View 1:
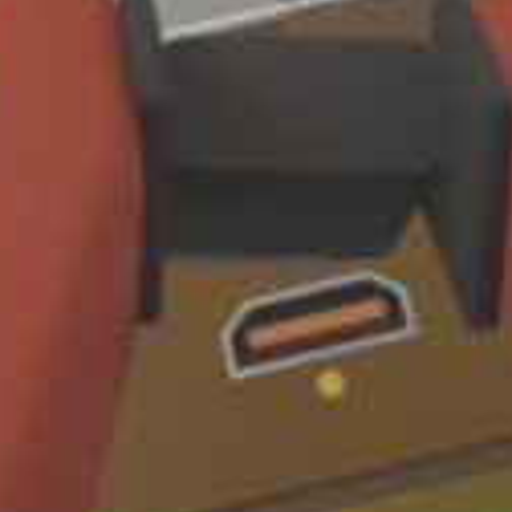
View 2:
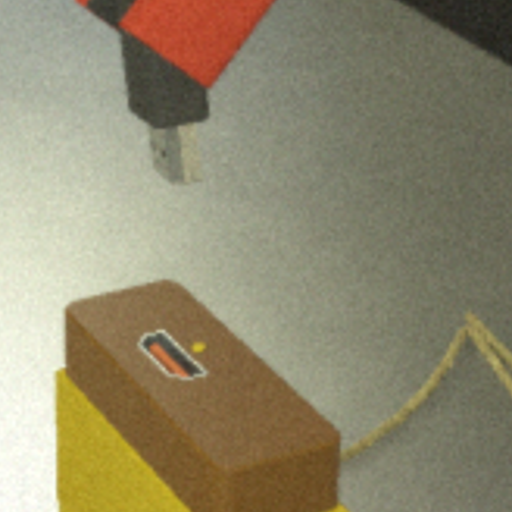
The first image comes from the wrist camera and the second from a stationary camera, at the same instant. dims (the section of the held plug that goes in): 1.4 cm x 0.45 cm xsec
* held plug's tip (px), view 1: (249, 236)
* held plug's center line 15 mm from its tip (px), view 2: (164, 76)
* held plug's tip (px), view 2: (176, 174)
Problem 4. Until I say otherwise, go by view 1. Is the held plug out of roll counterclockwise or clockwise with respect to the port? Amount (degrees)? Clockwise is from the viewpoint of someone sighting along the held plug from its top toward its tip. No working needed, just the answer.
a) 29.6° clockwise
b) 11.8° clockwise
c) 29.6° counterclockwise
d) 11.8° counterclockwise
b
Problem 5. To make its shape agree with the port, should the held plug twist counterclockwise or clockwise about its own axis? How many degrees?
counterclockwise, 11.8°
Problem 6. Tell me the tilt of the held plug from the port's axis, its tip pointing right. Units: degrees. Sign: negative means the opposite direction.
-13.9
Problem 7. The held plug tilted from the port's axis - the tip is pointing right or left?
left
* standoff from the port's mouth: 31.7 mm
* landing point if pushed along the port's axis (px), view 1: (298, 328)
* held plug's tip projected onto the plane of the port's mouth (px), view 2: (174, 359)
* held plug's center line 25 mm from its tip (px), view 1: (295, 115)
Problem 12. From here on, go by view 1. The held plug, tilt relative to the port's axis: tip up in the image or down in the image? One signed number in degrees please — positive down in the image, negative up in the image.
3.4
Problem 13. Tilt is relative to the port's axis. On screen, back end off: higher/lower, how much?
Higher, 3.4°
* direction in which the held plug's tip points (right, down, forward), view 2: [0.12, 0.97, 0.22]
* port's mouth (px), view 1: (315, 321)
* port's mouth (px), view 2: (169, 356)
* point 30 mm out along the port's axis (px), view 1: (271, 233)
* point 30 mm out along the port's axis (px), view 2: (169, 181)
